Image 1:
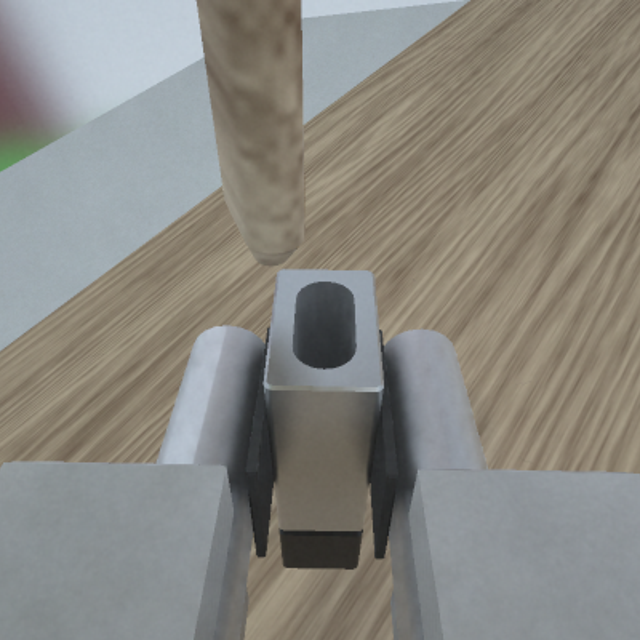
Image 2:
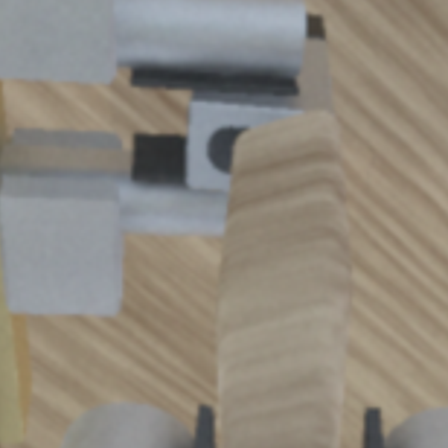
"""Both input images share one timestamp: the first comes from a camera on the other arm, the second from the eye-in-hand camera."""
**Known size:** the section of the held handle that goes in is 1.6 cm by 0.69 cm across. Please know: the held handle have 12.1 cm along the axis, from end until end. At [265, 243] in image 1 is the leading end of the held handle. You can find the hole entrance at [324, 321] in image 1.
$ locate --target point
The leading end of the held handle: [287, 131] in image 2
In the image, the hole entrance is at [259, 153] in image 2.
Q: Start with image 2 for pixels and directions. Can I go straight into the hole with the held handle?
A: No. Turn the held handle 22° clockwise, as seen from its rear end. Shift the held handle 4.4 mm to the left and 7.2 mm further from the camera. Then guide it straight in.
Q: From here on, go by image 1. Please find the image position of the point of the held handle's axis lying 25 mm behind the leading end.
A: [245, 5]
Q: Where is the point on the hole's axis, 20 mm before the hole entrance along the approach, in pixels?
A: [327, 178]
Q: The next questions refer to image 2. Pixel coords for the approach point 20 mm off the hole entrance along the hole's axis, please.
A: [257, 209]
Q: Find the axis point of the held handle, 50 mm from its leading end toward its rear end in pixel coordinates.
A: [283, 309]
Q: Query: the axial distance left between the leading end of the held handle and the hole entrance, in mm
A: 9.4 mm
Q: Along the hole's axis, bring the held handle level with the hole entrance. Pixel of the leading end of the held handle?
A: [287, 108]
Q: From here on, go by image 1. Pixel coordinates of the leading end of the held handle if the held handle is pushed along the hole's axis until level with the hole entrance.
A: [269, 302]
